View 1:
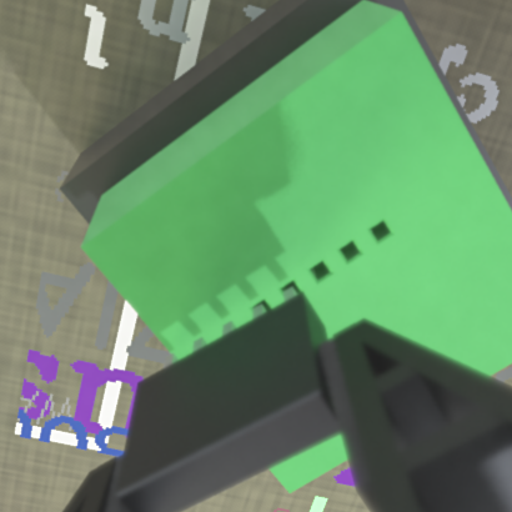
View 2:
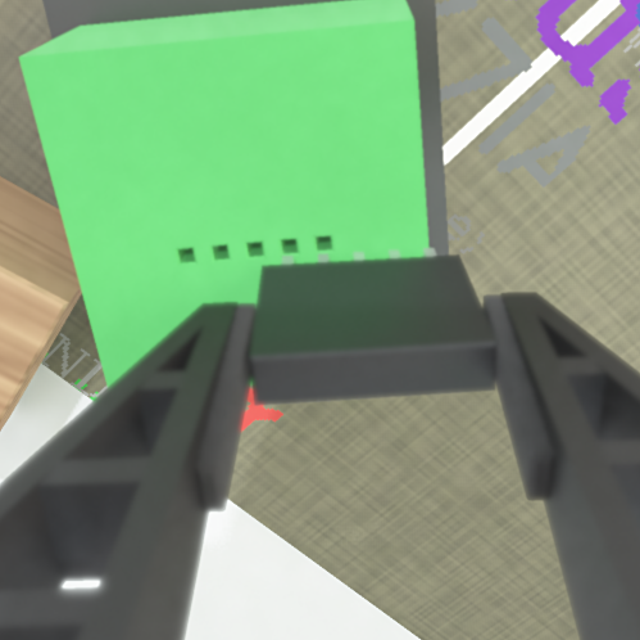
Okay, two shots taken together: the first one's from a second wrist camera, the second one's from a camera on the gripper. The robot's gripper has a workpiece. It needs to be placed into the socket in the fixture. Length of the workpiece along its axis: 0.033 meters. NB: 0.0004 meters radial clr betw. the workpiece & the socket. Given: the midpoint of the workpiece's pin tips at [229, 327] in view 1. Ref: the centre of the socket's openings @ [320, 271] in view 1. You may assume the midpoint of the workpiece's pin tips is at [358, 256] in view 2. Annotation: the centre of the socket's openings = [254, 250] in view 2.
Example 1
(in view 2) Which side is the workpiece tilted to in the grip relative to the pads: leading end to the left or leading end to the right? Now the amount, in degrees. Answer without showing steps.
Left, 3.0 deg

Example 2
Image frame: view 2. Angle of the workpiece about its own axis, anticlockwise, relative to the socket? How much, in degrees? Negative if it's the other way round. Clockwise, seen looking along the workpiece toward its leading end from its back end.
-3.5

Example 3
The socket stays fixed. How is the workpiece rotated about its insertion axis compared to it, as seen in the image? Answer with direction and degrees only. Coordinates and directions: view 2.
clockwise 3.5 degrees

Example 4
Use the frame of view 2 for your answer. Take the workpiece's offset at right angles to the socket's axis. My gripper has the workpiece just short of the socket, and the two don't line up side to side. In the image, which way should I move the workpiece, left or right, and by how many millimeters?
Left, 15.0 mm

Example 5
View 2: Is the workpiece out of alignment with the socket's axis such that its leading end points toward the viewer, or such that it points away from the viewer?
Away

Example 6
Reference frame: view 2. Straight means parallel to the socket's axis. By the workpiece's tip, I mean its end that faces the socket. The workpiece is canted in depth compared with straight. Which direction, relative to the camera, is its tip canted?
Away from the camera
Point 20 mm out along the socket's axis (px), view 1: [341, 329]
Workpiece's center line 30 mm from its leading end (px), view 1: [228, 448]
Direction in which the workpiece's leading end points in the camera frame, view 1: [0.00, -0.51, 0.86]
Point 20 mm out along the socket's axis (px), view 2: [236, 314]
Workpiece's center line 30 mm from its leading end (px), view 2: [373, 361]
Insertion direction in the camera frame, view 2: [-0.02, -0.43, 0.90]
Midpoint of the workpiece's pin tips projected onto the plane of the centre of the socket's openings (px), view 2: [358, 250]
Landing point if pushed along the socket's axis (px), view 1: [229, 320]

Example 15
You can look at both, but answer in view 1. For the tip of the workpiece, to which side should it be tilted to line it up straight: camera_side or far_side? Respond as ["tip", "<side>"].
["tip", "far_side"]

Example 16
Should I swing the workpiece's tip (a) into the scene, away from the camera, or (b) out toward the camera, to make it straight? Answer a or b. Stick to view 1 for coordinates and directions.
a
